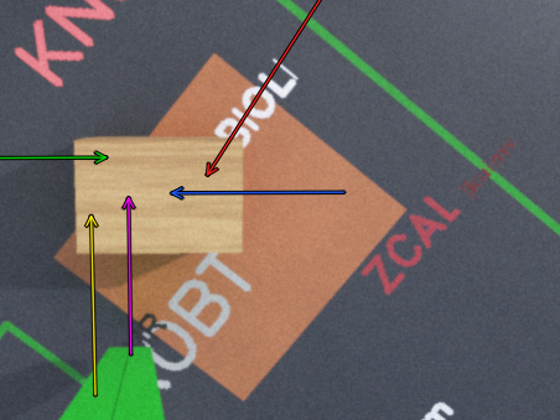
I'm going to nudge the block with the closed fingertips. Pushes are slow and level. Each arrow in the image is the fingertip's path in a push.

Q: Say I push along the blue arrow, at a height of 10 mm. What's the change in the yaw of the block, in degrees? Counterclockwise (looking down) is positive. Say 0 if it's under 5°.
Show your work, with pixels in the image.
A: The push goes from [344, 192] to [172, 193].
In the image, it goes mostly left.
The center of mass is at [160, 191].
The push's line passes through the center of mass.
Pushing left, through the center of mass, slides it with almost no turn.
Answer: 0
